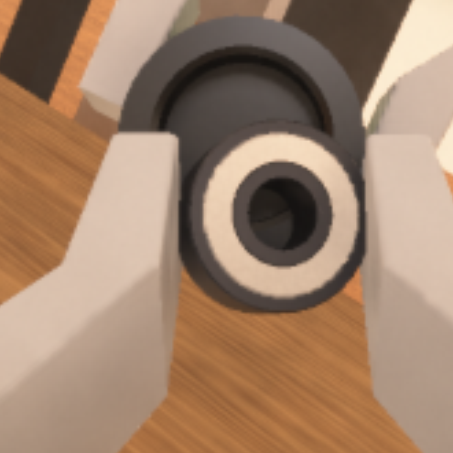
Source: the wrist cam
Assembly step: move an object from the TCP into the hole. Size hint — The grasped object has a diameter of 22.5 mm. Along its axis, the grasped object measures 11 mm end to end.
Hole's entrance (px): (241, 137)
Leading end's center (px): (260, 222)
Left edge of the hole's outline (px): (156, 137)
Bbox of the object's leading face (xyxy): [173, 134, 343, 314]
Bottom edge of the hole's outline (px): (240, 224)
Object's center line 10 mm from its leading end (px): (280, 214)
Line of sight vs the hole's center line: 3°
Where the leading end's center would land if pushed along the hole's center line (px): (260, 221)
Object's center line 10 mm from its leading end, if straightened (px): (260, 224)

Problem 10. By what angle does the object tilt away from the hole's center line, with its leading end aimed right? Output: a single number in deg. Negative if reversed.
-14

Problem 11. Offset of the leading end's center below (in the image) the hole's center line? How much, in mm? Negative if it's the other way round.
11.0

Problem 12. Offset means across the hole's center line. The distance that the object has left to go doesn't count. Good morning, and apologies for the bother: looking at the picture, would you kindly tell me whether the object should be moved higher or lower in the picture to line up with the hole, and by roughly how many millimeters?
Higher, by 11.0 mm

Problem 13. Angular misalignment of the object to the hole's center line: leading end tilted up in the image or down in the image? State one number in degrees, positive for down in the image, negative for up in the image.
7
